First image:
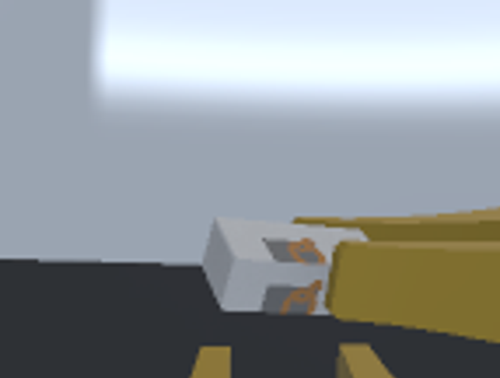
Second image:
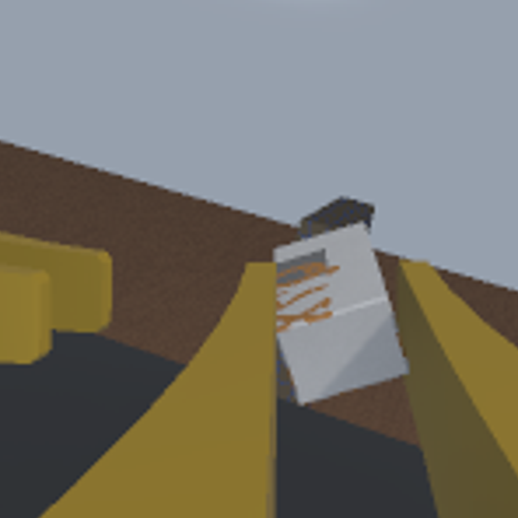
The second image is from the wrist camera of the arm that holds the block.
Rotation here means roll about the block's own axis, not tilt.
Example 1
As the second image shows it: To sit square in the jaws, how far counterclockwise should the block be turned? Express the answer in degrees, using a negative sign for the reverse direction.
-17
